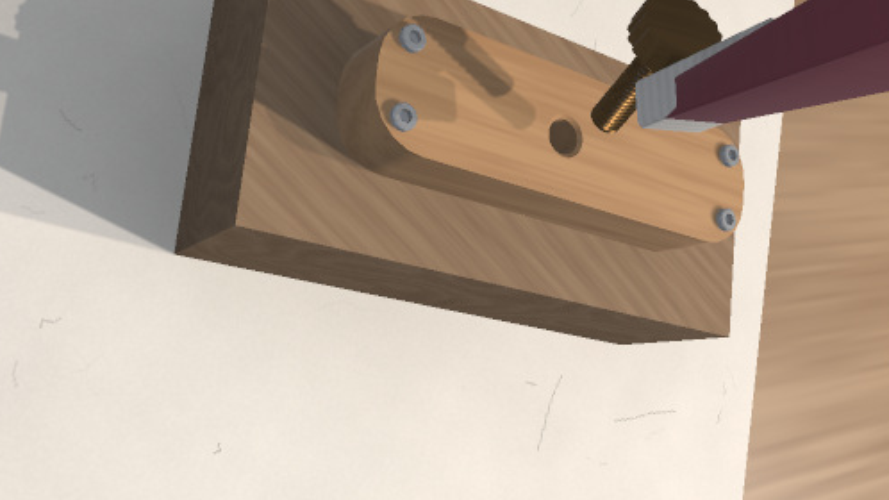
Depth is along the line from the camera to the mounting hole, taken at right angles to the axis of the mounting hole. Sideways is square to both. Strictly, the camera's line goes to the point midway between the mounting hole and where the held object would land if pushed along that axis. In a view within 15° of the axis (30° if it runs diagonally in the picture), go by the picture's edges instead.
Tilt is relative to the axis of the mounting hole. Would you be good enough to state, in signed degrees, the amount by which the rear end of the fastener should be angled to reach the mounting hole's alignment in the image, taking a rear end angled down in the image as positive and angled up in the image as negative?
+22°

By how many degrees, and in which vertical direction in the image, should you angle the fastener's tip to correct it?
22° up
